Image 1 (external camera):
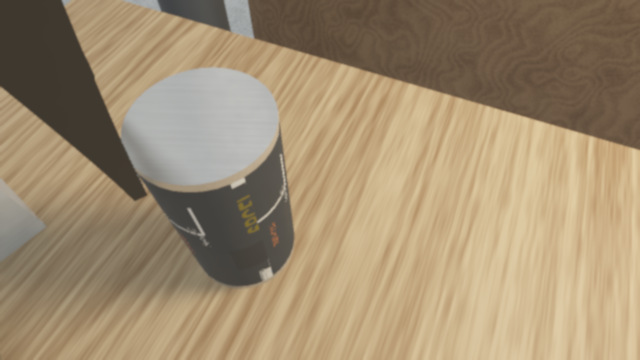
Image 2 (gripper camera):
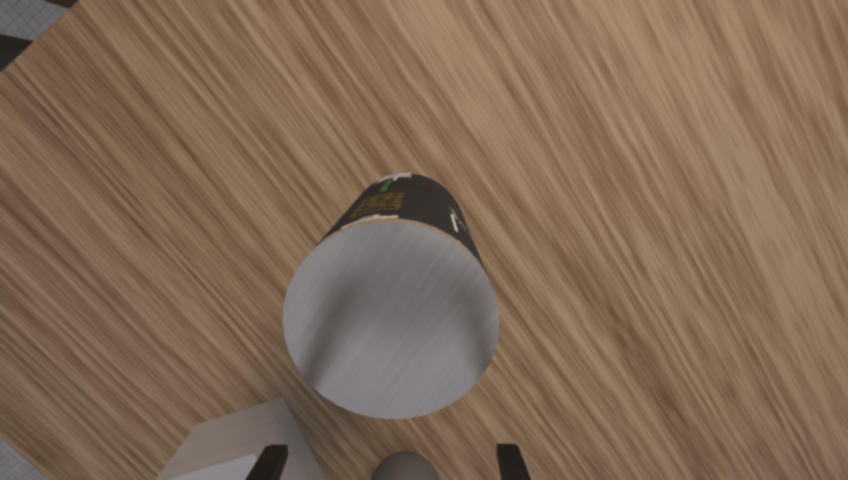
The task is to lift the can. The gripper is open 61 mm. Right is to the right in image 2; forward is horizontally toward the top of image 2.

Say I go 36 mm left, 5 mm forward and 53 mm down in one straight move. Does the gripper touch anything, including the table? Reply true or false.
true
